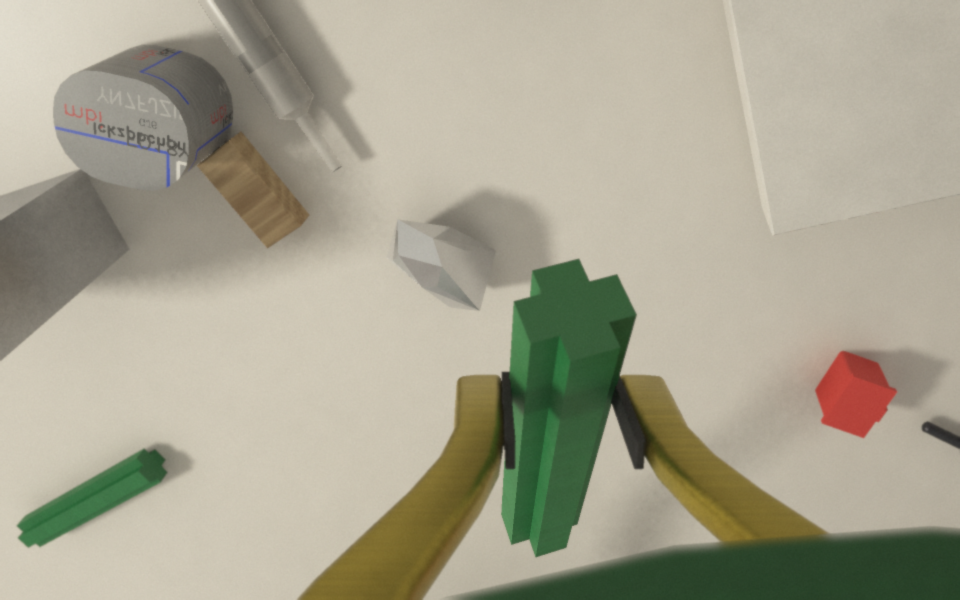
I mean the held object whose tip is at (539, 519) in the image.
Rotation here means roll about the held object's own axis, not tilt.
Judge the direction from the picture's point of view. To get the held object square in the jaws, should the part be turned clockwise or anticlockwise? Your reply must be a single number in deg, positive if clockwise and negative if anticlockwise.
+17
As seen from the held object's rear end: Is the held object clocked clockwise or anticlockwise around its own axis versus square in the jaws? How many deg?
17 degrees anticlockwise
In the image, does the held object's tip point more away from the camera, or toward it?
Away
